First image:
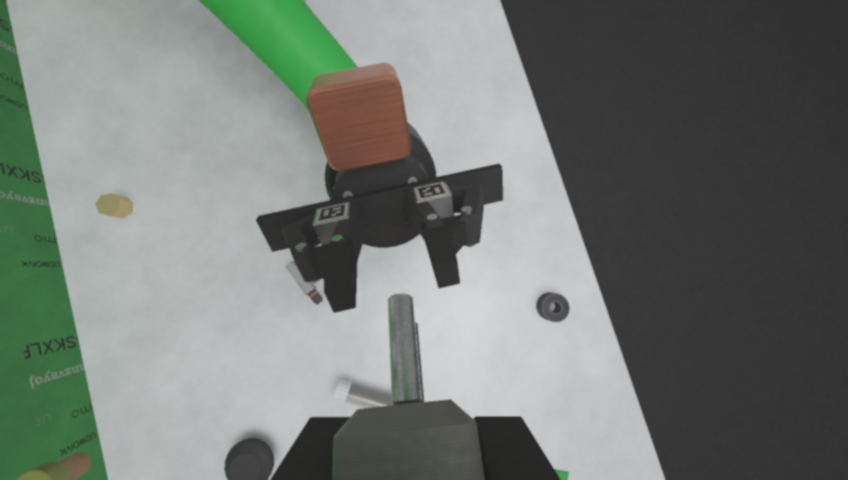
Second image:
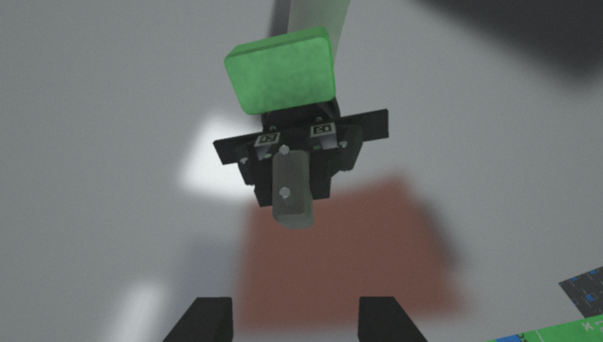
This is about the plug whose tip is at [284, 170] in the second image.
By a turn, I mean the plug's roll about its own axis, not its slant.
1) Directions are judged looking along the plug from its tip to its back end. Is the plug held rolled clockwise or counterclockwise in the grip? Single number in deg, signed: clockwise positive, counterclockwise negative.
3

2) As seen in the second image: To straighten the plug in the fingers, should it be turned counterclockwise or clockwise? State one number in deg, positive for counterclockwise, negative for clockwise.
3

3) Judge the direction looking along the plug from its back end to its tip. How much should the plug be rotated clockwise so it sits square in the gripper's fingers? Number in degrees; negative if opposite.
3

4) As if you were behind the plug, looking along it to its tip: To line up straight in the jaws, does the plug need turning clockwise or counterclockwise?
Clockwise
